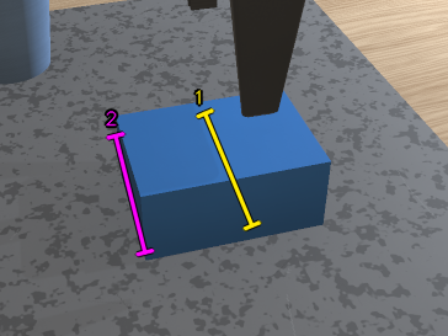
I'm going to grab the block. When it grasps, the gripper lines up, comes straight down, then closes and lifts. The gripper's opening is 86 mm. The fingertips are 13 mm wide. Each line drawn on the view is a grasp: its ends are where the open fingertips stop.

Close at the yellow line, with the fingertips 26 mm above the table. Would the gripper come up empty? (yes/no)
no
